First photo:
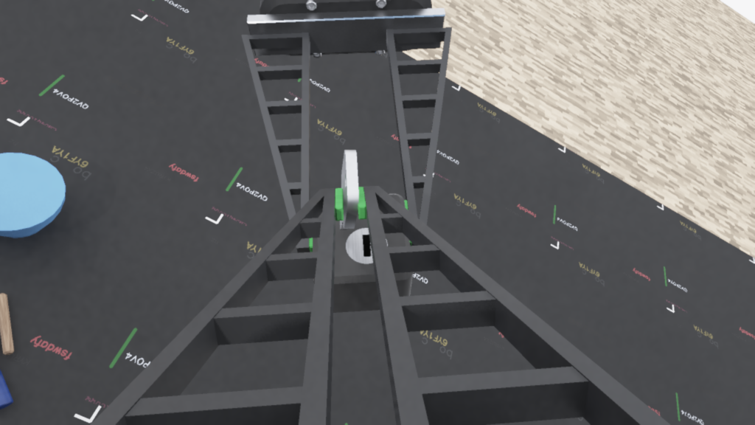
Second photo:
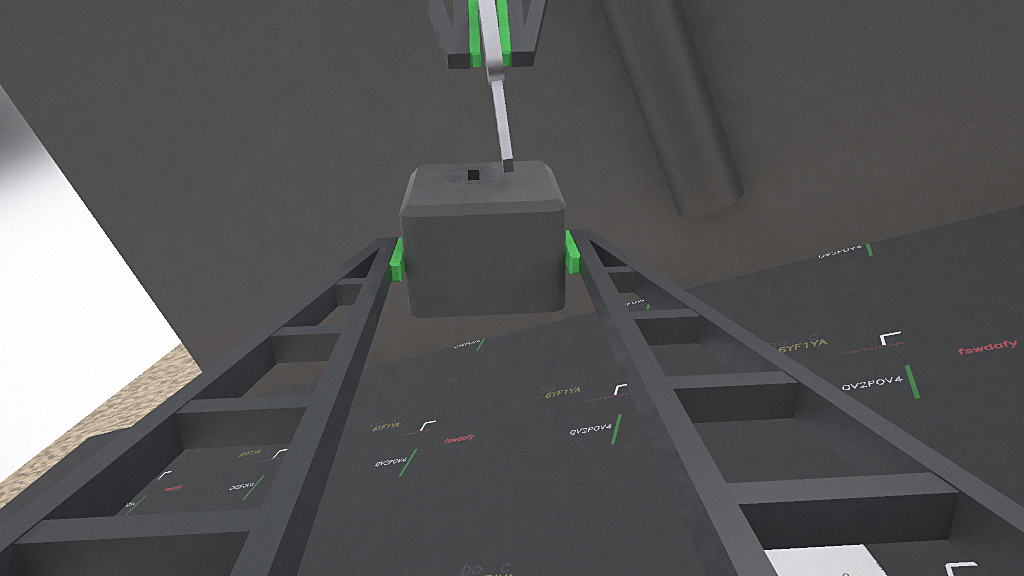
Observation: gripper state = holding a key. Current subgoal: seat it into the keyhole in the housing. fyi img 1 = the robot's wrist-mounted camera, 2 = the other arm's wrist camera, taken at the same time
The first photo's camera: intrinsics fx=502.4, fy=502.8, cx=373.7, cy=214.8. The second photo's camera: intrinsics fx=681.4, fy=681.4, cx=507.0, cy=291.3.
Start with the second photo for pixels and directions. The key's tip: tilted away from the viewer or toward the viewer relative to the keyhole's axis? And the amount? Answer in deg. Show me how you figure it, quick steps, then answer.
If it were straight, the key would be seen about 75° from end-on
It's seen about 87° from end-on
Its tail end leans 87 - 75 = 12° away from the viewer, so its tip points toward the viewer
Answer: 12° toward
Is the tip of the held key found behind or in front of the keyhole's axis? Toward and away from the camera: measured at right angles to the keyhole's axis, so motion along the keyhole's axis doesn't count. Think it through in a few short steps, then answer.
The second photo: tip at (508, 172), keyhole at (473, 175)
The first photo: tip at (343, 226), keyhole at (366, 245)
Let g be the gap along the axis, d the offset away from the second photo's camera, and s the offset to the right in the second photo
s ≈ 8.0 mm
In the second photo it looks 0.3 mm out along the axis: 0.97 g + 0.26 d - 0.01 s = 0.3
In the first photo it looks 6.8 mm out along the axis: 0.53 g - 0.85 d - 0.03 s = 6.8
Solving: g = 2.2 mm, d = -6.9 mm
Answer: In front
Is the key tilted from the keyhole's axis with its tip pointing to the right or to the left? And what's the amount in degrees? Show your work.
Tip at (508, 172)
30 mm back along its center line: (489, 29)
If it were straight, that would be at (504, 27)
The difference has a component of 15.4 px to the left
At about 4.82 px/mm, that's 15.4 / 4.82 = 3.2 mm
Its tail end leans asin(3.2 / 30) = 6° that way, so its tip points to the right
Answer: 6° right
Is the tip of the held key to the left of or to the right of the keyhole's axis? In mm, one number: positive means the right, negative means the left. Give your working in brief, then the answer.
Tip at (508, 172), keyhole at (473, 175)
Gap along the axis ≈ 2.2 mm
Pushed straight in, it lands at (509, 181)
Its miss has a component of 35.1 px to the right
Scale that way ≈ 4.4 px/mm
Offset = 35.1 / 4.4 = 8.0 mm
Answer: +8.0
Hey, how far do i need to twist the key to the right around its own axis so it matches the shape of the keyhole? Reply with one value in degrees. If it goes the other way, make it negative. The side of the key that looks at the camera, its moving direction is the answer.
0
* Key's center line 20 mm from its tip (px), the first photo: (347, 202)
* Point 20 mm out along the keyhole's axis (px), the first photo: (366, 212)
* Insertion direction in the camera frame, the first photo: [0.00, 0.58, 0.82]
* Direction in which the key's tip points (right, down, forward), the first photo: [-0.12, 0.40, 0.91]
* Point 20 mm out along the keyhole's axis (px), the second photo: (469, 85)
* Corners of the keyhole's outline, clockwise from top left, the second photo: (468, 170), (479, 169), (479, 180), (468, 180)
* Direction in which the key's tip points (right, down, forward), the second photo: [0.14, 0.96, 0.22]
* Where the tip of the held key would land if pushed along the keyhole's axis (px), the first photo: (343, 230)
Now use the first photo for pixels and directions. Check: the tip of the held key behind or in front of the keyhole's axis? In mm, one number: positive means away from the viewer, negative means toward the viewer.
+6.9
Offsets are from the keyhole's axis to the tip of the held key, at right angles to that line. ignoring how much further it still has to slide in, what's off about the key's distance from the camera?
it's too far
